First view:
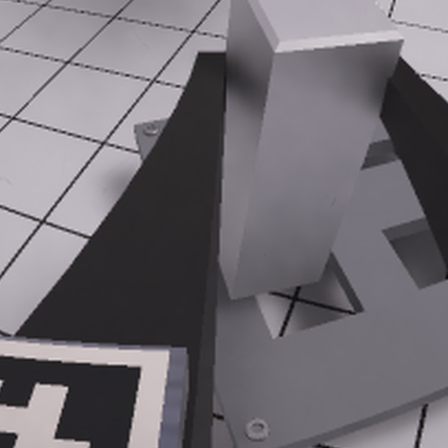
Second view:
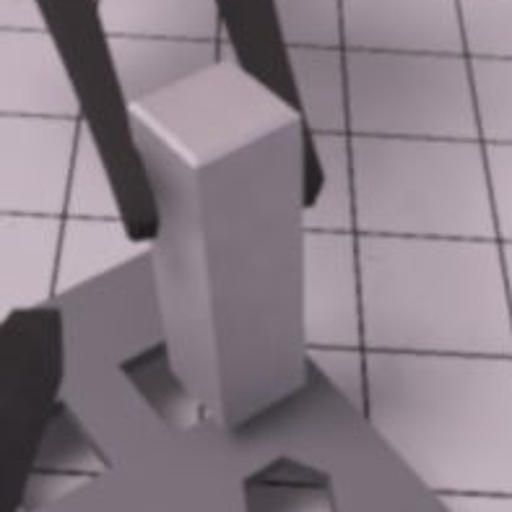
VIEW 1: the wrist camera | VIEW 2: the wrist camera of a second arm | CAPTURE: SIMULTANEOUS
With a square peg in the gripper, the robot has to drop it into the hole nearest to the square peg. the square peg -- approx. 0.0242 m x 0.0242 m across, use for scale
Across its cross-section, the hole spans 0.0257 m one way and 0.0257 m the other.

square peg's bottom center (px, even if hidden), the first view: (261, 255)
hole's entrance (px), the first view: (302, 287)
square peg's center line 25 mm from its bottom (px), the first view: (274, 200)
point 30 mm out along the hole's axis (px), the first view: (310, 213)
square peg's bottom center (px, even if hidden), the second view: (237, 380)
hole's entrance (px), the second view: (187, 376)
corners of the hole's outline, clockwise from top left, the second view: (117, 365), (199, 321), (257, 388), (173, 435)
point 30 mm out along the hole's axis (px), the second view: (190, 303)
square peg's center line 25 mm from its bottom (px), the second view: (231, 312)
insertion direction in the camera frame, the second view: [-0.05, 0.59, 0.81]
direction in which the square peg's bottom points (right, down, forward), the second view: [0.08, 0.65, 0.76]
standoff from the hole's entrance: 5 mm
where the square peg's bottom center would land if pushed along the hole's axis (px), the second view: (236, 390)
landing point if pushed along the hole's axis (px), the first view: (261, 266)

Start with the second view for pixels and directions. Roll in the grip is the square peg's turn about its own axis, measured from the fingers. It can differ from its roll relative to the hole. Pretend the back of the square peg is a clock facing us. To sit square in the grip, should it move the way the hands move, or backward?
It should move the way the hands move, 16°.

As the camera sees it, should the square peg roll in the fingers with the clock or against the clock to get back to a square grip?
with the clock

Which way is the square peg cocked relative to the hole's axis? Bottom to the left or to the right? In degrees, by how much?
right, 7°

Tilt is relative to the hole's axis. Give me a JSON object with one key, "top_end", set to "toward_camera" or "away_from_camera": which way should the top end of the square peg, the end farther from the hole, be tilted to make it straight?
{"top_end": "toward_camera"}

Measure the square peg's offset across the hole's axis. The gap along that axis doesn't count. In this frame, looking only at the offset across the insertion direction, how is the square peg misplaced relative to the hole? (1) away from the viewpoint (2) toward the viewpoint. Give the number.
2

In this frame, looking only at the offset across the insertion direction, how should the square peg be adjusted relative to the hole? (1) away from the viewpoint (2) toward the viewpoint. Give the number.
1
